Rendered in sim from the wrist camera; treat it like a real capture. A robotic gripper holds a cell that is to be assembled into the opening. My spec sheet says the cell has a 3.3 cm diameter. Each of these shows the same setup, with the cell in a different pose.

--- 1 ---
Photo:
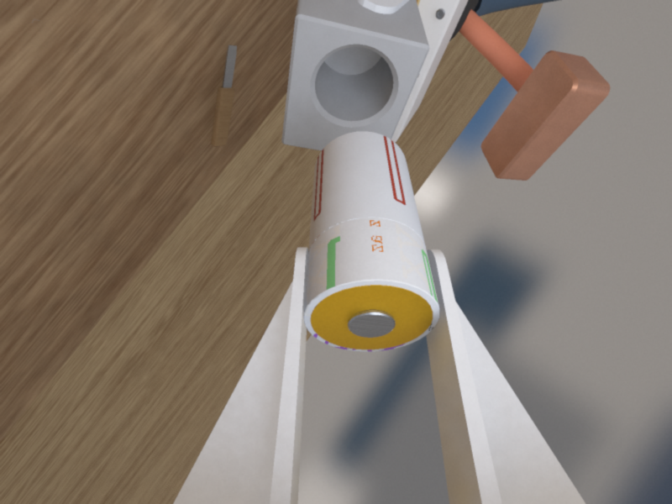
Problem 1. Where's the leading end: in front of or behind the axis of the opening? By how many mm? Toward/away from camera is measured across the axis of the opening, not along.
behind, 3 mm
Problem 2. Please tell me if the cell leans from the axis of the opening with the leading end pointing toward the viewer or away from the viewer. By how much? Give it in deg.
away, 8 deg
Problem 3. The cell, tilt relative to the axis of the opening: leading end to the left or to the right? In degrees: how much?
left, 1 deg
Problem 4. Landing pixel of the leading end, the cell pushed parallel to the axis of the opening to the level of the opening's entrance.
(356,95)
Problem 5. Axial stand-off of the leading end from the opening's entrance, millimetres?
48 mm

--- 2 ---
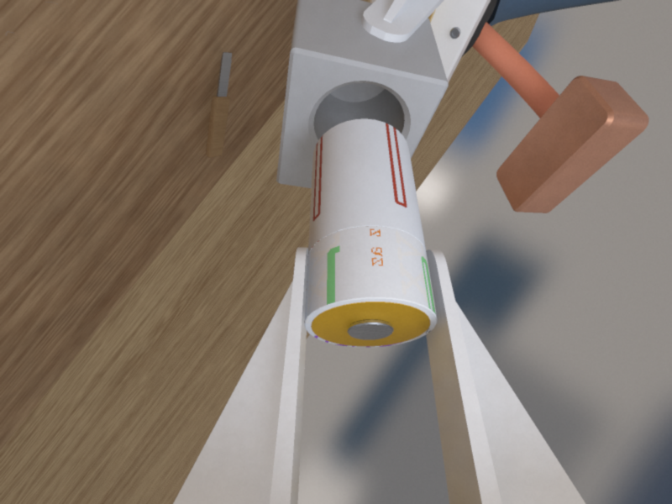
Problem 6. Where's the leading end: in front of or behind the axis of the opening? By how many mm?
0 mm
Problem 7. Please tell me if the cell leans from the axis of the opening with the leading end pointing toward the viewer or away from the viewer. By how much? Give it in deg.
0 deg
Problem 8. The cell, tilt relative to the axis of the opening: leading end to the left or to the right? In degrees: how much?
0 deg
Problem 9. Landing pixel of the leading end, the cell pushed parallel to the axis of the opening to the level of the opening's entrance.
(359,129)
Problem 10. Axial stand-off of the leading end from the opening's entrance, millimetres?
16 mm

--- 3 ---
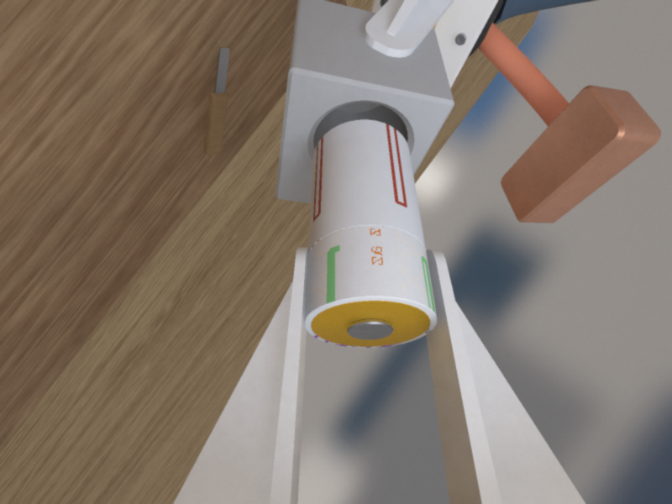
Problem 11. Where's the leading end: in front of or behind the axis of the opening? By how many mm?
0 mm
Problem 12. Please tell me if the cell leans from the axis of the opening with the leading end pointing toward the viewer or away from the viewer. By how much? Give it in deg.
away, 2 deg
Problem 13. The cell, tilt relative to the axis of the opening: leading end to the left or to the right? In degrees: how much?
0 deg
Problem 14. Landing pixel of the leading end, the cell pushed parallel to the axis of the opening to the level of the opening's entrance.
(360,147)
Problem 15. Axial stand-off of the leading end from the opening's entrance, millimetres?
7 mm
